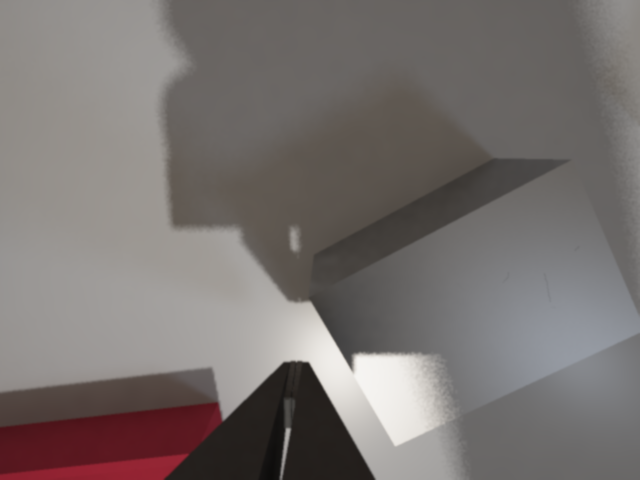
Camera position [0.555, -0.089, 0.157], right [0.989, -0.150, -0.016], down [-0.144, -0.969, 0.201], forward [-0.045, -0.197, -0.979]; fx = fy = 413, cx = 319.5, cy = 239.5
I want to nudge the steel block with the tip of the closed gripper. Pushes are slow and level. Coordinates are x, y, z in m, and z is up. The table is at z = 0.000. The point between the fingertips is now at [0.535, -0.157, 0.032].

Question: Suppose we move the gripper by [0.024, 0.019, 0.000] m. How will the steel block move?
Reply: It slides, and turns clockwise by about 15° (seen from above).

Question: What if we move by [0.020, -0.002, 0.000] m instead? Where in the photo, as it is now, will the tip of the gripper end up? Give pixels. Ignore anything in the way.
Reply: [358, 371]
